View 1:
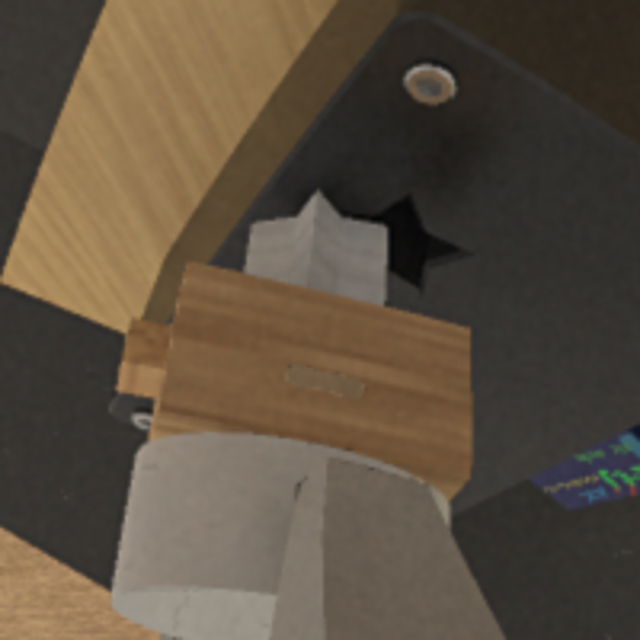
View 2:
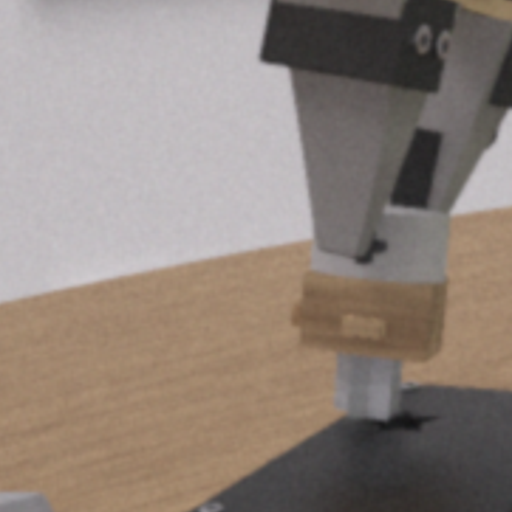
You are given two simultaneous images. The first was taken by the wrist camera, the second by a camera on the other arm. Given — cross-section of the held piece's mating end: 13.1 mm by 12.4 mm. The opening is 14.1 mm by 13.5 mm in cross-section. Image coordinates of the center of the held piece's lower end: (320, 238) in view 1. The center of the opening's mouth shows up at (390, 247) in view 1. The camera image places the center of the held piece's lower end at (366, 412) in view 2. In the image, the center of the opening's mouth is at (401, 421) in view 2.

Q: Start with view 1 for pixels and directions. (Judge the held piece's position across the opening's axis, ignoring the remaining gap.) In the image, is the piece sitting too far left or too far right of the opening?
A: Left

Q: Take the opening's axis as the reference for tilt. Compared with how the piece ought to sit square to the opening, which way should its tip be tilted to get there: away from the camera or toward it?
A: Toward it

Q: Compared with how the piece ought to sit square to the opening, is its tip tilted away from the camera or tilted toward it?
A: Away from the camera

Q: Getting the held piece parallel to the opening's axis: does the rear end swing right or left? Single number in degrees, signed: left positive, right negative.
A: +8

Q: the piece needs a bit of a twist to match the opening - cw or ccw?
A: cw

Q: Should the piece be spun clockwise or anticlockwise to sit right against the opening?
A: clockwise

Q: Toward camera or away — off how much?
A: 0.9 mm toward the camera.

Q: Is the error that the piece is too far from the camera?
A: No
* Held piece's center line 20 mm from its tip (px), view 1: (304, 405)
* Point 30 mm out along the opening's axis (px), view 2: (391, 273)
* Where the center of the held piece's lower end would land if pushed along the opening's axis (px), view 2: (367, 421)
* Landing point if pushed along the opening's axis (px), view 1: (324, 224)

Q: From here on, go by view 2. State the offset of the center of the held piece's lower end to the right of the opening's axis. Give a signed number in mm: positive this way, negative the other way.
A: -6.7

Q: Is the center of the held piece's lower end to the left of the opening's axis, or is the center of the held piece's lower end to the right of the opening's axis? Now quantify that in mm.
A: Left, 6.7 mm
